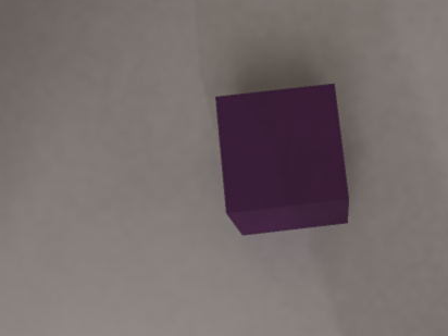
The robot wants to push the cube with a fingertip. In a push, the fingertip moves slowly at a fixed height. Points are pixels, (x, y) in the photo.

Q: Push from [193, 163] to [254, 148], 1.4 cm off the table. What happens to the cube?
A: It slides, and turns clockwise by about 25° (seen from above).
